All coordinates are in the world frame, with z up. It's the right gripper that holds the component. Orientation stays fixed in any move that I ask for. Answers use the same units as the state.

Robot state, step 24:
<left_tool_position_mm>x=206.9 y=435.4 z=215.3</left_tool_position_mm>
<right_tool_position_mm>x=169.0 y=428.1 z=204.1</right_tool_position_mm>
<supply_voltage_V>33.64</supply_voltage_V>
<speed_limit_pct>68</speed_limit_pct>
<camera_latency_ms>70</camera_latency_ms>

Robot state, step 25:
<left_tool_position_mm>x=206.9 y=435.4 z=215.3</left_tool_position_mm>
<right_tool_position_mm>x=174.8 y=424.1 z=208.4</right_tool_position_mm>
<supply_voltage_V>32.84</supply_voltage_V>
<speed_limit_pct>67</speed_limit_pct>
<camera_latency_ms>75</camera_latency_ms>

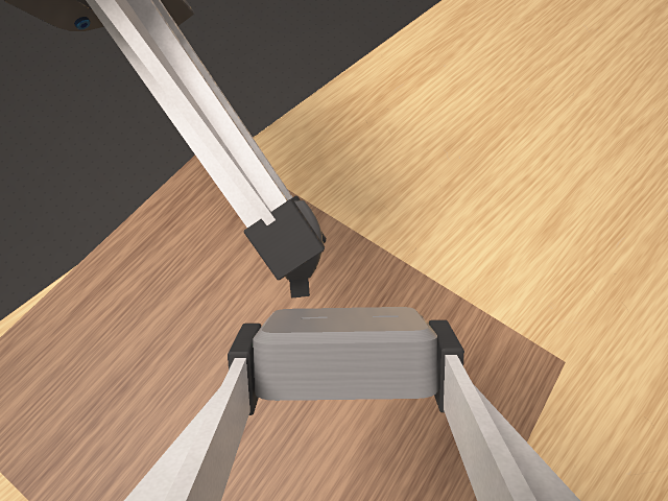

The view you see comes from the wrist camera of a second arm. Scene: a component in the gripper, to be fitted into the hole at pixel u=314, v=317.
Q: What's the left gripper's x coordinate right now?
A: 206.9
